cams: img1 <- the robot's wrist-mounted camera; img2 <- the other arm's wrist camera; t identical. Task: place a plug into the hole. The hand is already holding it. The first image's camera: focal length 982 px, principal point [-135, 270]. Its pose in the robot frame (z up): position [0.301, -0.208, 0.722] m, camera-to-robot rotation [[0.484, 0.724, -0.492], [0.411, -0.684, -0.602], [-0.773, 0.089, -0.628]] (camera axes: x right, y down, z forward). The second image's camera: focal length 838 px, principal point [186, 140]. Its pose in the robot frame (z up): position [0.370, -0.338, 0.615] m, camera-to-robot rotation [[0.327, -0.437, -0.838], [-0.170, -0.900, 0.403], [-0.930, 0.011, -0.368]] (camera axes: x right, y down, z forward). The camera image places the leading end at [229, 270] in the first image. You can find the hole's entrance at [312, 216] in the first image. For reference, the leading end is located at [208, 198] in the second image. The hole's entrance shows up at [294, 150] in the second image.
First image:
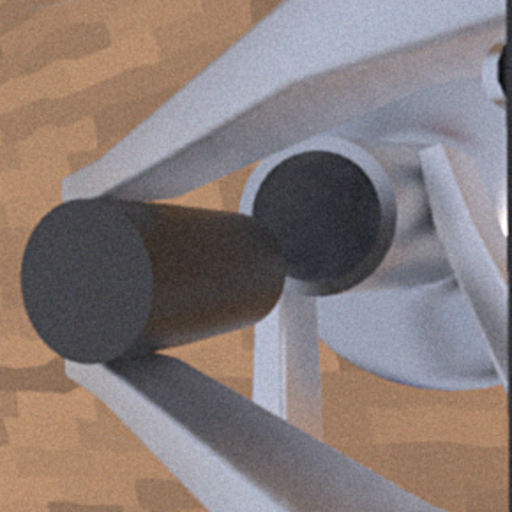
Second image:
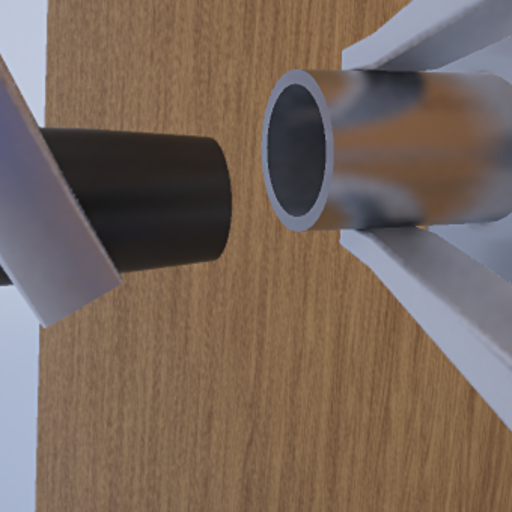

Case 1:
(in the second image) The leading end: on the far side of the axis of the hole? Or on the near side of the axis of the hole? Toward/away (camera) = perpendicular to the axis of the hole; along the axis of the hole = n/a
Near side
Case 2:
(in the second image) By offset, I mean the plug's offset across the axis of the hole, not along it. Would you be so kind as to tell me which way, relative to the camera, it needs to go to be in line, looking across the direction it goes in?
Away from the camera
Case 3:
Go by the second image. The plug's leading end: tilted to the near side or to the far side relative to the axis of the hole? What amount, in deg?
0.0°
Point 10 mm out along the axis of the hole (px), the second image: [245, 150]
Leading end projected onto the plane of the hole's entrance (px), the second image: [312, 195]
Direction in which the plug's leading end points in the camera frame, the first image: [0.78, -0.04, 0.62]
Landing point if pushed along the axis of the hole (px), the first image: [286, 266]
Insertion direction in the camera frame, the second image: [0.95, -0.01, 0.32]
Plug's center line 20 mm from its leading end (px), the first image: [164, 275]
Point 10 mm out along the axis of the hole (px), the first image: [285, 217]
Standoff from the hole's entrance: 20.0 mm
